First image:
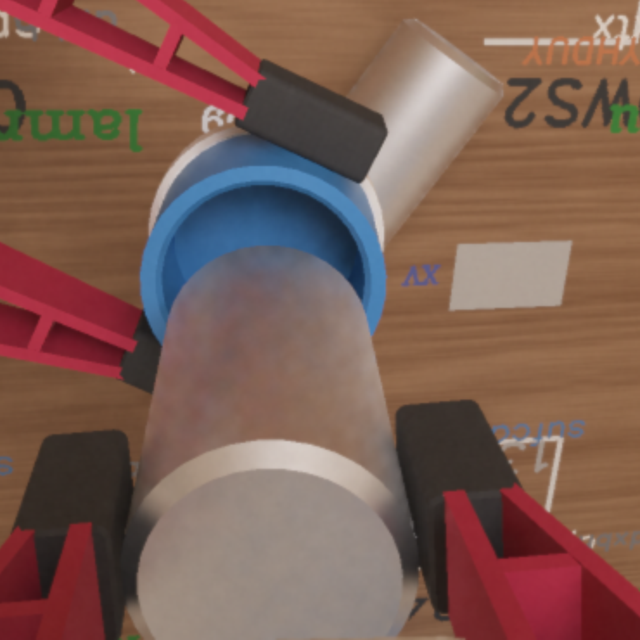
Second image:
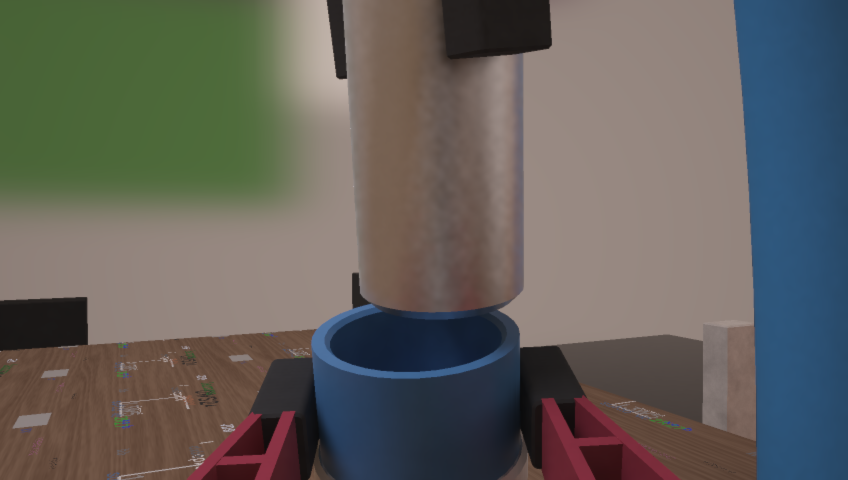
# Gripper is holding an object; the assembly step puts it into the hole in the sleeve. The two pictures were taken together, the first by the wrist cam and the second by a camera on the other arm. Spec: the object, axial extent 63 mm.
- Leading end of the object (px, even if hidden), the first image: (267, 335)
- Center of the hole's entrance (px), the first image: (263, 284)
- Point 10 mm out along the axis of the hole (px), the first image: (261, 308)
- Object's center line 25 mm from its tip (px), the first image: (268, 411)
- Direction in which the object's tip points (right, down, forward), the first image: [-0.01, -0.31, 0.95]
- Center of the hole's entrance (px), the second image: (415, 332)
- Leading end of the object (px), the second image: (442, 295)
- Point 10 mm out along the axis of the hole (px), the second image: (413, 281)
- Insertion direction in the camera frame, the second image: [0.04, 0.97, 0.24]
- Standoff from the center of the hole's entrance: 6 mm
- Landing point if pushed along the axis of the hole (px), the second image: (442, 324)
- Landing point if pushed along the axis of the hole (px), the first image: (268, 321)
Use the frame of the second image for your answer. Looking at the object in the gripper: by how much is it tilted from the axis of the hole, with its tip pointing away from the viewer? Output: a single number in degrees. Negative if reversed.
-2
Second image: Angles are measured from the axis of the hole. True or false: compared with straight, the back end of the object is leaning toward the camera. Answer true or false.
false
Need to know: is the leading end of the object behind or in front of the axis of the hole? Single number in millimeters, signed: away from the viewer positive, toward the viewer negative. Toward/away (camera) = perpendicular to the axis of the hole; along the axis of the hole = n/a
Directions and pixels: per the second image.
3
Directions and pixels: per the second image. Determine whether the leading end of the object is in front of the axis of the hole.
No
